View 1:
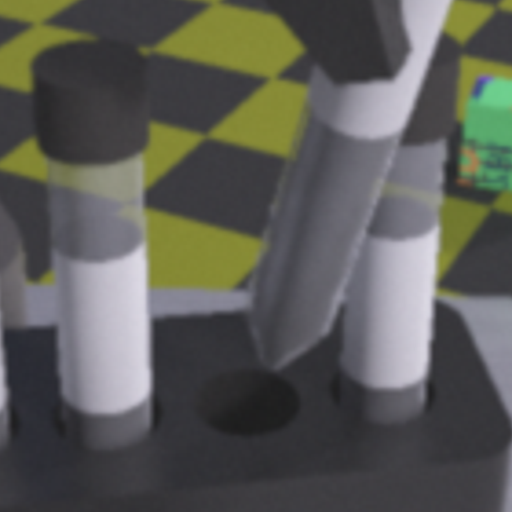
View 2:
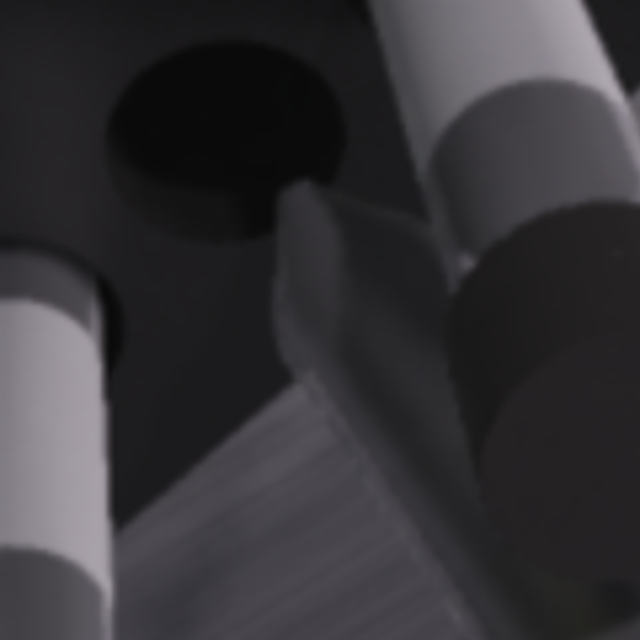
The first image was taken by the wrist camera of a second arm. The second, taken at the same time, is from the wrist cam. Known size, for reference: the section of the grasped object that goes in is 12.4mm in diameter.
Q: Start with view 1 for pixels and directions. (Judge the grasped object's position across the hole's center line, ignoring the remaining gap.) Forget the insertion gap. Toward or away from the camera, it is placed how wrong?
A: Too much toward the camera

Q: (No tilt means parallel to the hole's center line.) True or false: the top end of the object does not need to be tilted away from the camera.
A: False

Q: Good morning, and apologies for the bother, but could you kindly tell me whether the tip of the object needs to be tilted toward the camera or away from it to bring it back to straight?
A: Toward

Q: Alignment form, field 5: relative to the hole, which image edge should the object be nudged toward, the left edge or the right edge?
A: Left edge

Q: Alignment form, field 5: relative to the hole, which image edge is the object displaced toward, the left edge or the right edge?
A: Right edge

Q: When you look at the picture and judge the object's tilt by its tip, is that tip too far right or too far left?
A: The tip is too far left.

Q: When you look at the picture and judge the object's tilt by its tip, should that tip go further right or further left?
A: The tip should go further right.
